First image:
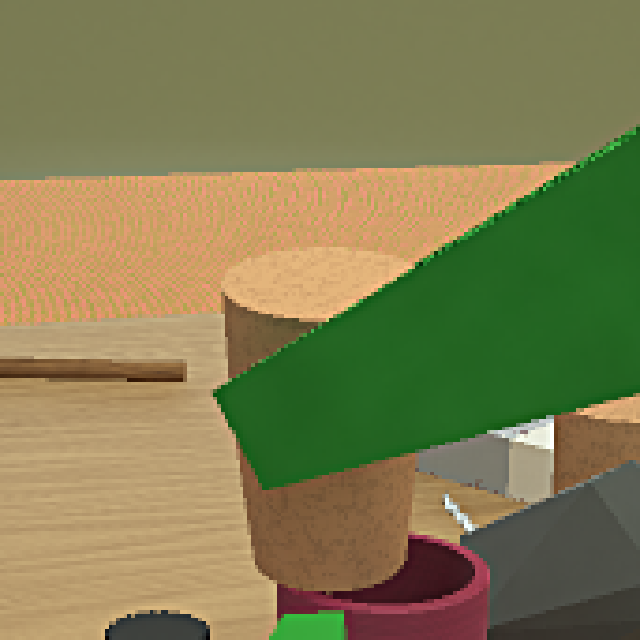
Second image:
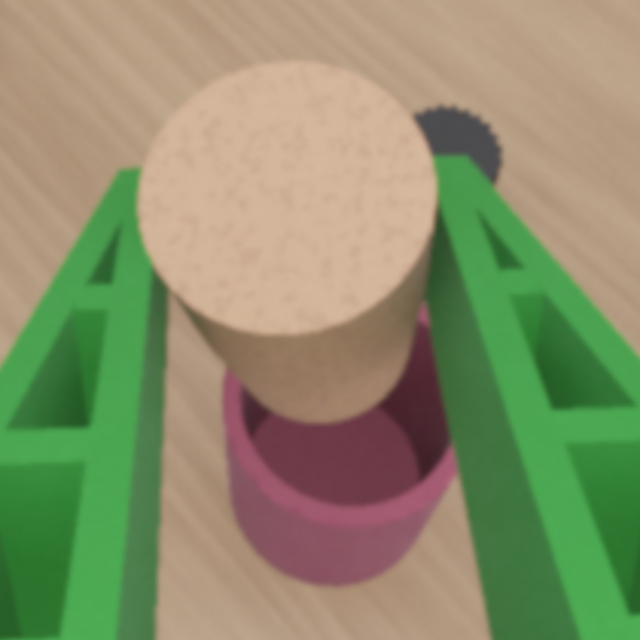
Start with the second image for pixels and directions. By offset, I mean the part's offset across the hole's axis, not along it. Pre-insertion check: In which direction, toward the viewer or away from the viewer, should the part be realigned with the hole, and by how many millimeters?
Toward the viewer, 6.4 mm

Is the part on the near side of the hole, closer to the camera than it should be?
No

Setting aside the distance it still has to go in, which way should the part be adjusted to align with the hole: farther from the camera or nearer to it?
Nearer

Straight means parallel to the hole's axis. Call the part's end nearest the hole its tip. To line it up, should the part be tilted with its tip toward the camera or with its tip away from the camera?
Tilt it 3° with its tip toward the camera.

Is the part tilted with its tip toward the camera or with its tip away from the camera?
It's tilted 3° with its tip away from the camera.

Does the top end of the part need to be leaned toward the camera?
No

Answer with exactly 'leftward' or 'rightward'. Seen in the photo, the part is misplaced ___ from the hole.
leftward

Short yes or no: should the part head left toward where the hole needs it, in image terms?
No

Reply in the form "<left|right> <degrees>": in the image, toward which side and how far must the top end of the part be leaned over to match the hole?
right 7

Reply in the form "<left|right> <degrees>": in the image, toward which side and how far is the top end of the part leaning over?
left 7
